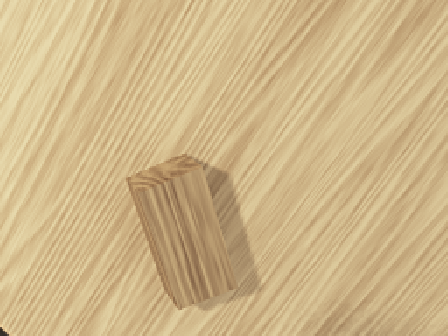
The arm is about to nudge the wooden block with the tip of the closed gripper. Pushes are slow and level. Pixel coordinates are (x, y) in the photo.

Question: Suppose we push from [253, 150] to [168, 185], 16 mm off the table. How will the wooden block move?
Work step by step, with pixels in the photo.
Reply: In the photo, it goes mostly left.
The center of mass is at [181, 233]. Projected to the push's height, it's at [186, 237].
The push's line passes above the center of mass.
Pushing left, above the center of mass, turns it counterclockwise.
Answer: It slides, and turns counterclockwise by about 35° (seen from above).
